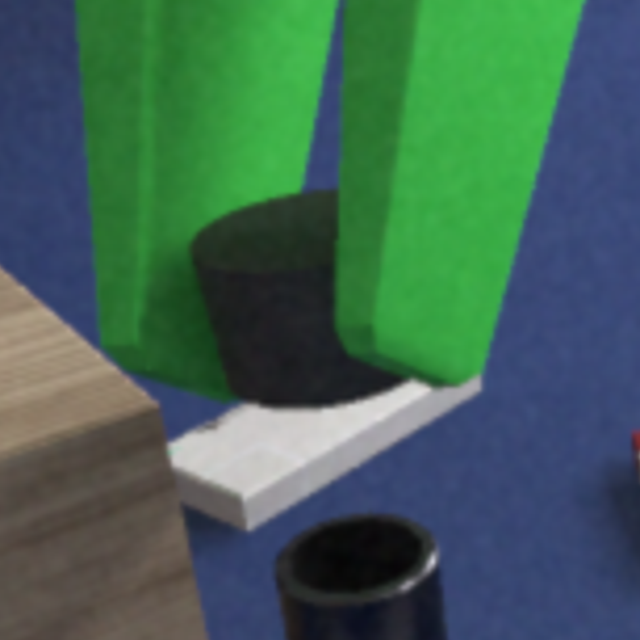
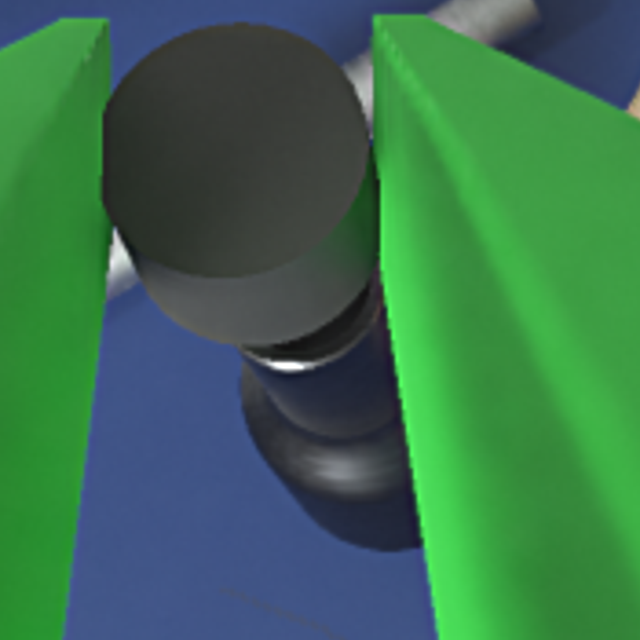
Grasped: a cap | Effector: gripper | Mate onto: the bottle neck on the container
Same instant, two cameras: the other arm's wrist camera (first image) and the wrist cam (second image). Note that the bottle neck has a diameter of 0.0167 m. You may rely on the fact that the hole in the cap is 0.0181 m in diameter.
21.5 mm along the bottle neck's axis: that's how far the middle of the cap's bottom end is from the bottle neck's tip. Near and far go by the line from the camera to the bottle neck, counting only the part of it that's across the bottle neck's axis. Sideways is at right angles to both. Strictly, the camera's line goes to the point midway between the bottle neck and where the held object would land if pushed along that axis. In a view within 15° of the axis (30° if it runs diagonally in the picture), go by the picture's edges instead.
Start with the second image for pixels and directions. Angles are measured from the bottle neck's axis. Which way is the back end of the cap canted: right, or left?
It's canted right.

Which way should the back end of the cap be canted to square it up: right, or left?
It should be canted left.

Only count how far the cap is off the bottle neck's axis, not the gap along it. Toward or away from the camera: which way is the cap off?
Toward the camera

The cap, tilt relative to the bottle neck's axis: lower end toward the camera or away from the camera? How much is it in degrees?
away, 3°

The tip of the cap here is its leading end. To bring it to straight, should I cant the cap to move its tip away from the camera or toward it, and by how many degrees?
Tip toward the camera, 3°
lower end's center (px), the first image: (337, 362)
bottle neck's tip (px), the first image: (356, 555)
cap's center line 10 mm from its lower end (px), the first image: (315, 272)
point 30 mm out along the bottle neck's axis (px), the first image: (320, 305)
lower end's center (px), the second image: (256, 222)
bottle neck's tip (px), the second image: (298, 279)
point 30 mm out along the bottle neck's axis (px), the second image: (213, 140)
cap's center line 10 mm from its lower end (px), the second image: (238, 171)
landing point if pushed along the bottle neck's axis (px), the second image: (314, 315)
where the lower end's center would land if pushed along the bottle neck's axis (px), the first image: (361, 534)

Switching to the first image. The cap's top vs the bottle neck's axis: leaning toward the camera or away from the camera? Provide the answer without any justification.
away
